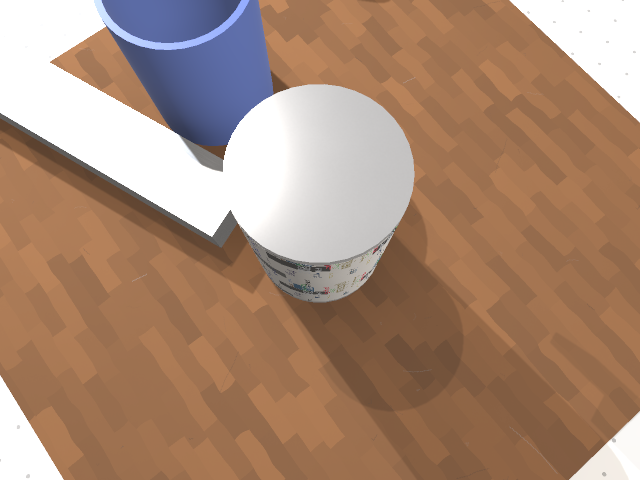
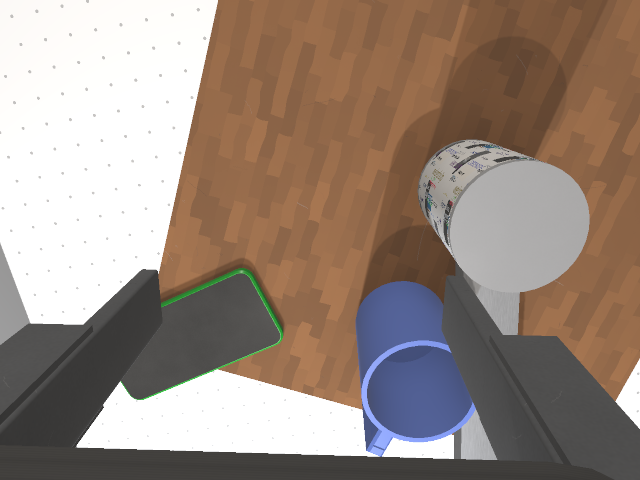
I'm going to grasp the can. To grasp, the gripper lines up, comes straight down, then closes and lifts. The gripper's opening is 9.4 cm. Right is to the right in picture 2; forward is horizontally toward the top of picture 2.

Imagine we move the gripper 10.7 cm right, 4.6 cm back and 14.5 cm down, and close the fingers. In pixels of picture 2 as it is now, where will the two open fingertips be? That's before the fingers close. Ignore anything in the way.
(410, 273) and (558, 276)

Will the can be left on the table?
Yes.

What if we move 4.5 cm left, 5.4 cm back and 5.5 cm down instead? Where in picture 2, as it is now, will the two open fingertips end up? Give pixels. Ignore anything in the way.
(116, 351) and (313, 356)

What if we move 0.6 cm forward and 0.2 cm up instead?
(158, 281) and (445, 287)

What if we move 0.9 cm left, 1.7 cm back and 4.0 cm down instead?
(176, 294) and (398, 299)

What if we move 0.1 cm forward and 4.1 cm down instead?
(194, 254) and (422, 259)
